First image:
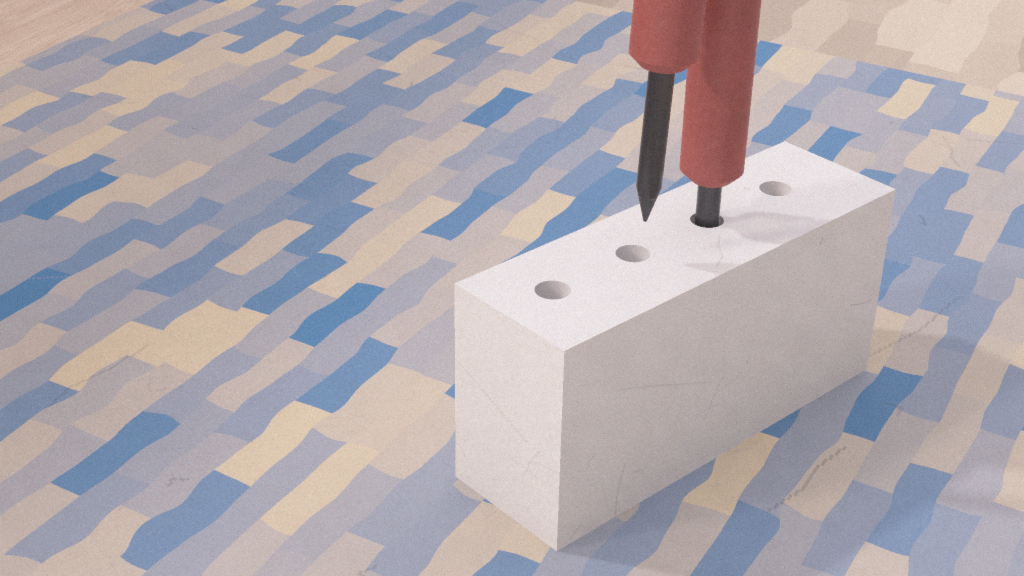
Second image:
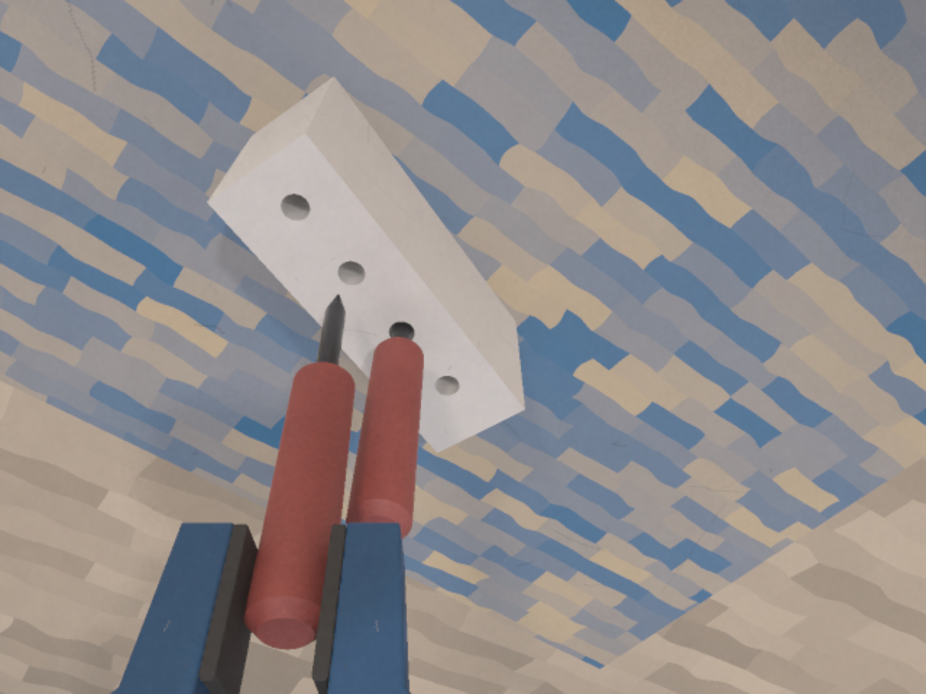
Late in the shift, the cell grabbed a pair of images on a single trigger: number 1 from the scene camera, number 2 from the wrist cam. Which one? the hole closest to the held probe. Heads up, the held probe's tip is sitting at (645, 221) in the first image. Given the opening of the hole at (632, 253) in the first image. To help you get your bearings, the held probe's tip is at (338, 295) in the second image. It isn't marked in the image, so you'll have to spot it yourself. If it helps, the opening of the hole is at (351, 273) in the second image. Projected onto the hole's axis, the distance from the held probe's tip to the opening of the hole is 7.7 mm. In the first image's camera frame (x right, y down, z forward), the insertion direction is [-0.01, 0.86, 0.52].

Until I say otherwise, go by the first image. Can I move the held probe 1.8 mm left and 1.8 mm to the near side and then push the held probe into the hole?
No. That move goes the wrong way. Swing the held probe's back end 2° left and 3° to the near side, pivoting on its tip. Shift the held probe 1.8 mm left and 1.8 mm to the far side. Then push it straight in.
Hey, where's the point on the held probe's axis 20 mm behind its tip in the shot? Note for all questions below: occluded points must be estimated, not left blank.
(656, 115)
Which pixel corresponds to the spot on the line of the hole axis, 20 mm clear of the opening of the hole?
(639, 153)
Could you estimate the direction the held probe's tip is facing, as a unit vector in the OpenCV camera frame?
[-0.06, 0.88, 0.47]
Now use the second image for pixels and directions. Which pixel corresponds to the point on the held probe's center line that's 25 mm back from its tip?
(327, 366)
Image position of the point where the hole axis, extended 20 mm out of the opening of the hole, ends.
(340, 320)
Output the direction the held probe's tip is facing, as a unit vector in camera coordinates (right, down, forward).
[-0.04, -0.61, 0.79]
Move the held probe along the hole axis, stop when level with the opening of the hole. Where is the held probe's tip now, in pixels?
(342, 278)
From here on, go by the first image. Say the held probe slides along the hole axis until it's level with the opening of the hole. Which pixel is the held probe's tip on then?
(642, 258)
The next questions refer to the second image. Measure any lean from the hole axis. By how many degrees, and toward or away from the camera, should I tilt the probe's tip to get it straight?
2 degrees, away from the camera.
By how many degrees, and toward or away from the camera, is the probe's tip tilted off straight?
2 degrees, toward the camera.
